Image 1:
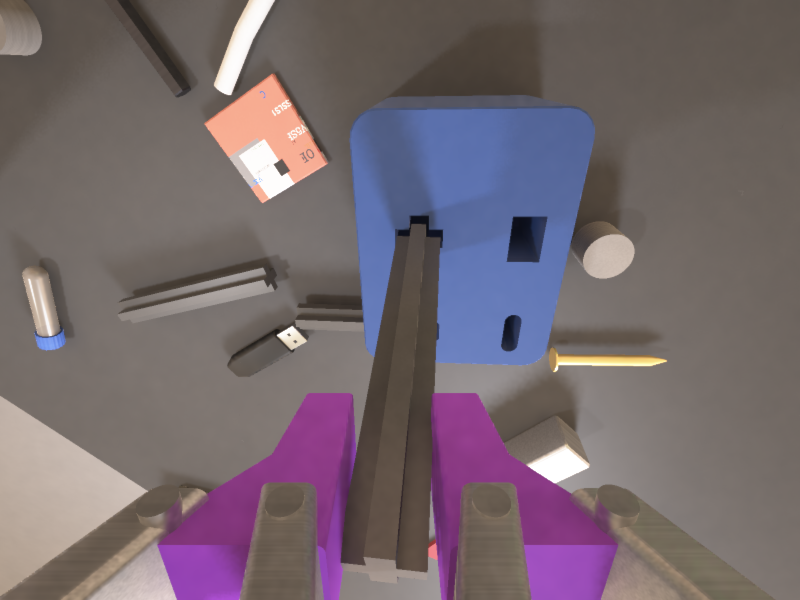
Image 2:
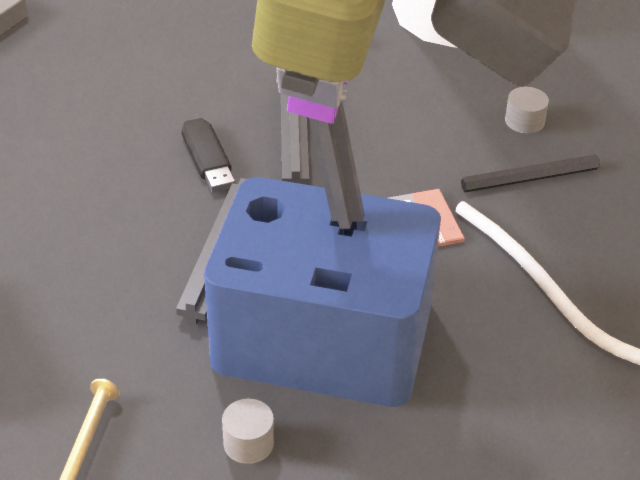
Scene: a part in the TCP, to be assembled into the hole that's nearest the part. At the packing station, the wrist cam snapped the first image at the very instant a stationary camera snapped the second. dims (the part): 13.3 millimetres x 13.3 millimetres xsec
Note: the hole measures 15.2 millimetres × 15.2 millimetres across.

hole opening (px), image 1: (418, 238)
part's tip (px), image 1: (418, 242)
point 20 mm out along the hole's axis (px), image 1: (417, 266)
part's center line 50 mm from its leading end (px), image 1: (403, 373)
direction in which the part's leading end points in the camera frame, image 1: [0.10, -0.67, 0.73]
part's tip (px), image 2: (348, 218)
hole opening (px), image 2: (348, 223)
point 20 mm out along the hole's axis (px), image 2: (349, 187)
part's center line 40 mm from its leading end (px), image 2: (332, 140)
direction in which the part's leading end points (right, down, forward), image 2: [0.18, 0.76, 0.63]
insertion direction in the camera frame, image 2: [-0.02, 0.72, 0.70]
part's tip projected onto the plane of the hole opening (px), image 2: (348, 223)
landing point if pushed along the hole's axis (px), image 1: (418, 239)
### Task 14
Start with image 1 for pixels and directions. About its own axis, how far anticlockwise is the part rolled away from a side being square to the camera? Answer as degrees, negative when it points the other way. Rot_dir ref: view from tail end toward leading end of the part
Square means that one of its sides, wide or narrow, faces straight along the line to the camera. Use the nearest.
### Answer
+5
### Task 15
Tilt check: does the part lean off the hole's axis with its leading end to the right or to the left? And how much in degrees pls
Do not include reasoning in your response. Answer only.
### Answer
right, 1 deg
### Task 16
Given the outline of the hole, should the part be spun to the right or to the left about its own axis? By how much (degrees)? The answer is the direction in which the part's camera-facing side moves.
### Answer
left, 1 deg
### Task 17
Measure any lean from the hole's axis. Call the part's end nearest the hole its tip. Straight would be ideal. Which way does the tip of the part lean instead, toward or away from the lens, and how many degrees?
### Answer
Toward the lens, 12°
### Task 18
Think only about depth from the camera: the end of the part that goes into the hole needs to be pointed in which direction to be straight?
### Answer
Away from the camera
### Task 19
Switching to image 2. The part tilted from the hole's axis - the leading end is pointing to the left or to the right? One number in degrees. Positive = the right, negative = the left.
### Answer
+11
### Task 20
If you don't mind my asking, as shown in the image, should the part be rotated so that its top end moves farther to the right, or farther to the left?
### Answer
Its top end should move 11° farther to the right.
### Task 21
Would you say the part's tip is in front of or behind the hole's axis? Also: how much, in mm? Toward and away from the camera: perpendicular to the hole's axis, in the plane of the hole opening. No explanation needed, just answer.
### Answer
0 mm
